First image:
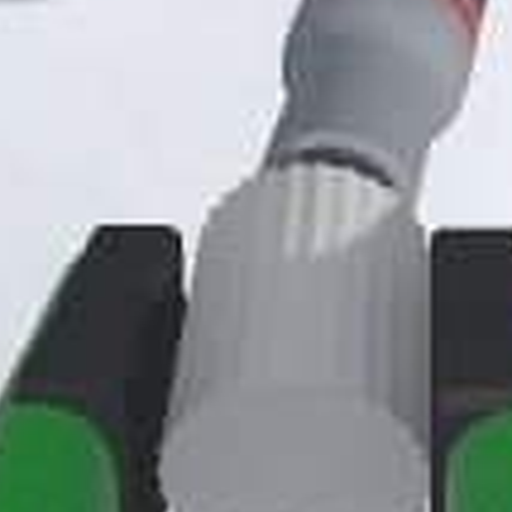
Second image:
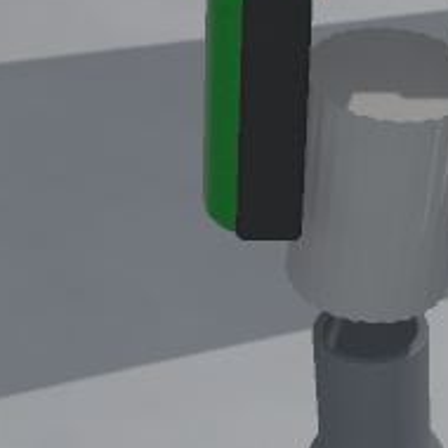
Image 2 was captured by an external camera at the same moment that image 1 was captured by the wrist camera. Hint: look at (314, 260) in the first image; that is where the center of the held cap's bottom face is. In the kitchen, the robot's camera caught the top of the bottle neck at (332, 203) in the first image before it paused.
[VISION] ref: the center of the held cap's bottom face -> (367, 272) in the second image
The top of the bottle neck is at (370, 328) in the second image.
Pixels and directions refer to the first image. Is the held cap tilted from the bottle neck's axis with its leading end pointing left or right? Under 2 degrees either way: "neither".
left

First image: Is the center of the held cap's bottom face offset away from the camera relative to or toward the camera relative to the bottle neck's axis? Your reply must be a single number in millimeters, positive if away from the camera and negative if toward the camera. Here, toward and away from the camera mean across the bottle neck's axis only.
+0.1
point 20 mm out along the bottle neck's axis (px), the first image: (293, 329)
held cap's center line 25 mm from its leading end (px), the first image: (298, 442)
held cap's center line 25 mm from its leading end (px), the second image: (388, 107)
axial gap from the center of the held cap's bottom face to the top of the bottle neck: 9.5 mm
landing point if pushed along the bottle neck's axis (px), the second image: (369, 328)
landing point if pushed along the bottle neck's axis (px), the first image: (332, 204)

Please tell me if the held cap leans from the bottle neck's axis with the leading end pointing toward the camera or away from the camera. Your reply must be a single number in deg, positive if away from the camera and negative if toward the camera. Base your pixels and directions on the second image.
-1
